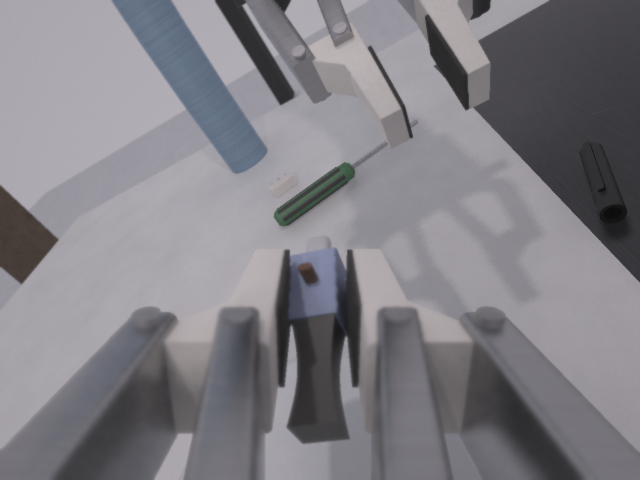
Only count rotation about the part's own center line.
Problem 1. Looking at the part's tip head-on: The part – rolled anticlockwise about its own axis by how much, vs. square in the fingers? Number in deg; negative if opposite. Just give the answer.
-17
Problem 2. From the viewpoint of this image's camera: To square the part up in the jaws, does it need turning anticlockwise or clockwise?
clockwise
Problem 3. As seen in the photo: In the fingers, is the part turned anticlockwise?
yes
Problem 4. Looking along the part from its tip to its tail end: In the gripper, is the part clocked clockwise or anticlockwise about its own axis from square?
clockwise
